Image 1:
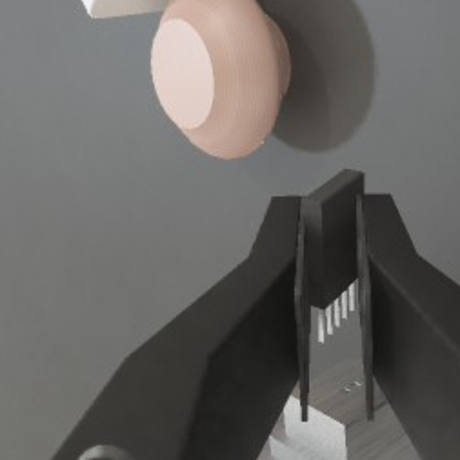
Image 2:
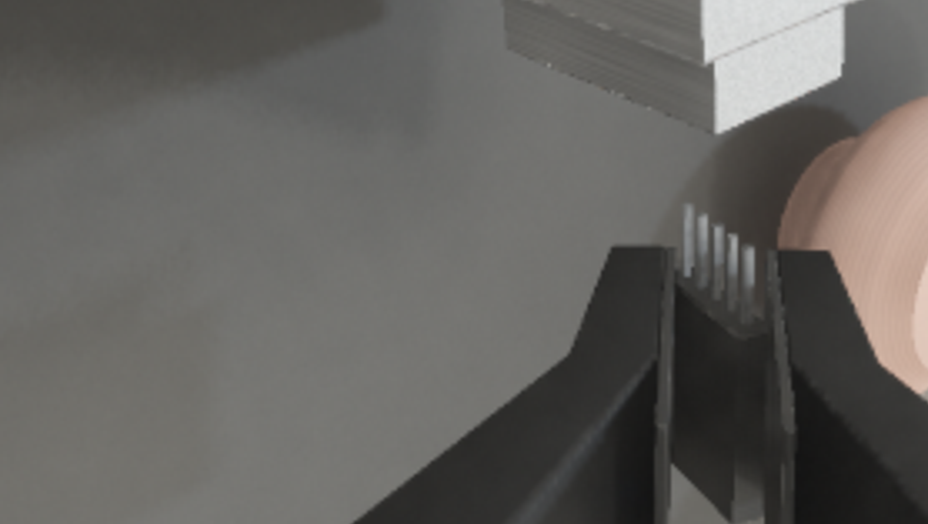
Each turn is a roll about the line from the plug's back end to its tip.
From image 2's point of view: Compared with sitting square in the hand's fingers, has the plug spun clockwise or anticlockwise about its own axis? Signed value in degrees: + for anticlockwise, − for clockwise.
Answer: 30
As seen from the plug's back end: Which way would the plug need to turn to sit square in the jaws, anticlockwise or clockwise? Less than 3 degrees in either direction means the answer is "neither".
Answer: Anticlockwise
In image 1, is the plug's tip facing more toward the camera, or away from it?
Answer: Away
